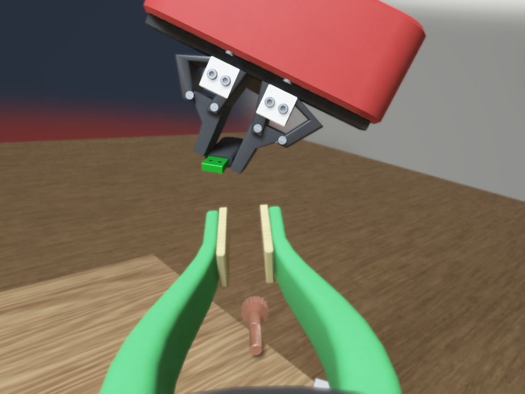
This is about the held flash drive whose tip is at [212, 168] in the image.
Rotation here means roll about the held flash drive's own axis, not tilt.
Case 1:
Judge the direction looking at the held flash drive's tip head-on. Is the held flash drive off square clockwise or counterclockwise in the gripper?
Counterclockwise
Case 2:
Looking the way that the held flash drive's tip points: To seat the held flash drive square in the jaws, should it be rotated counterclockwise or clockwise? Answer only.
Counterclockwise
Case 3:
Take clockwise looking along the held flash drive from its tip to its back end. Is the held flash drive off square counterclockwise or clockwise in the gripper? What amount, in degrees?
Counterclockwise, 19°
